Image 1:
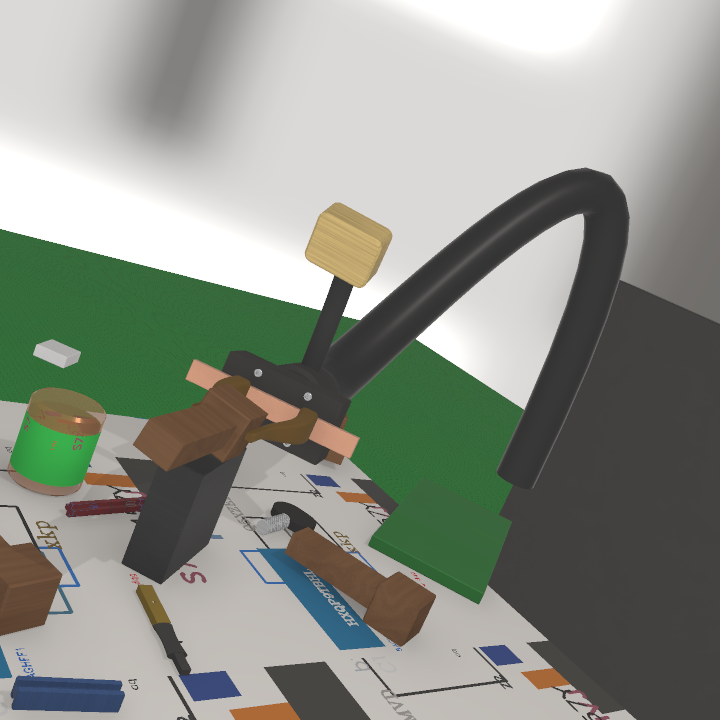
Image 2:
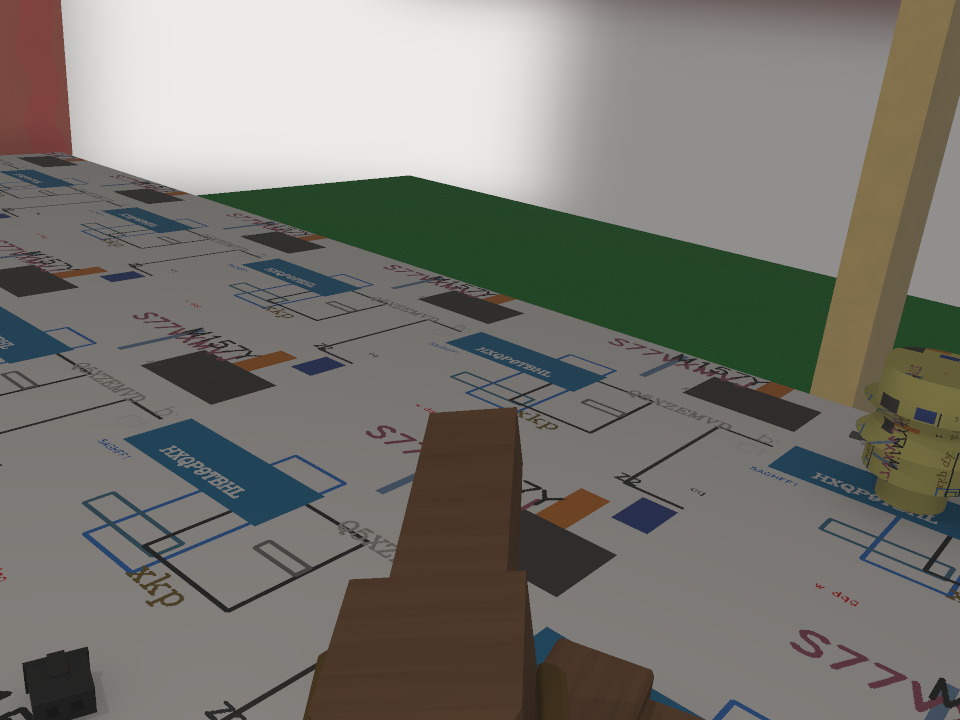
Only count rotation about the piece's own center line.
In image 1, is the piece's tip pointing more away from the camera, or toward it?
toward

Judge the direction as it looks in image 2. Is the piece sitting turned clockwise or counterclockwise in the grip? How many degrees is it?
11 deg counterclockwise

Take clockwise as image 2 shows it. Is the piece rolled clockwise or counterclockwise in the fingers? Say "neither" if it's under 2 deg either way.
counterclockwise
